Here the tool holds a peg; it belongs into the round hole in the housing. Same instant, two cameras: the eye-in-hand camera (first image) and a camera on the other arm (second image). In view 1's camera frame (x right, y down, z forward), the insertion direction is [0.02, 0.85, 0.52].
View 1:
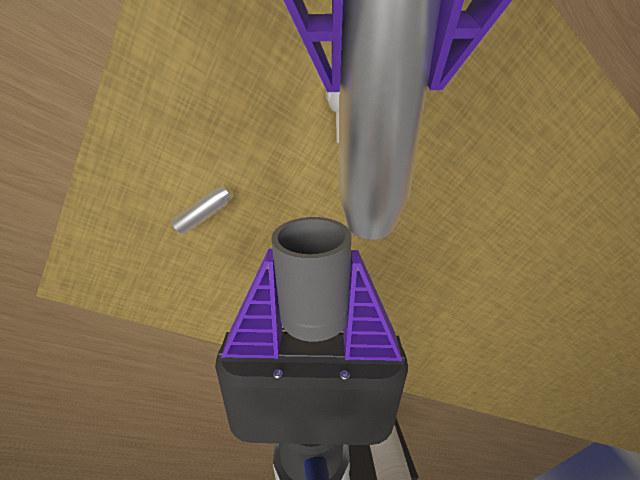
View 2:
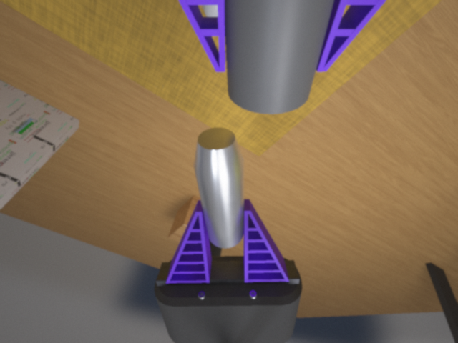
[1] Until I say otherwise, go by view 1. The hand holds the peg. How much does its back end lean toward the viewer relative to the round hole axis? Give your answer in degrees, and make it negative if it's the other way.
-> 5
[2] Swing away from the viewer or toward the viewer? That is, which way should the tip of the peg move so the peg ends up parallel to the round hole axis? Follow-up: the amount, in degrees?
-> Toward, 5°
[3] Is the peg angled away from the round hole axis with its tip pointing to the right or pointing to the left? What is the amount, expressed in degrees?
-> 0°
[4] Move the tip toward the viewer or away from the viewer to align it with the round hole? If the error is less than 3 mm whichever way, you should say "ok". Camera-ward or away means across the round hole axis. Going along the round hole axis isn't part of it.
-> Away
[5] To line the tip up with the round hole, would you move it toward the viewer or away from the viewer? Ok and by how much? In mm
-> Away, 14.2 mm
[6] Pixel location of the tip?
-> (370, 226)
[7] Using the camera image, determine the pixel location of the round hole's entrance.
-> (311, 235)
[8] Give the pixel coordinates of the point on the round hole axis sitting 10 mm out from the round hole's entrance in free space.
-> (310, 214)
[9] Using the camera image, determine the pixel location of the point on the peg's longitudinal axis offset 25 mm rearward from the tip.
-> (376, 161)
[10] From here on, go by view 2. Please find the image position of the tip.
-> (216, 138)
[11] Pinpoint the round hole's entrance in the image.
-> (267, 90)
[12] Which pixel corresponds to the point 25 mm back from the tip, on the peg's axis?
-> (220, 178)
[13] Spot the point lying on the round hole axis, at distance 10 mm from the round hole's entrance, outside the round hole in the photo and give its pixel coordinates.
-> (265, 109)
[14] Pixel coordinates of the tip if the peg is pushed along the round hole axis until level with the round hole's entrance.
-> (213, 113)
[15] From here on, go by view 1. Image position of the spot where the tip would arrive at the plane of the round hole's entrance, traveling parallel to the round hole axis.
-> (368, 254)
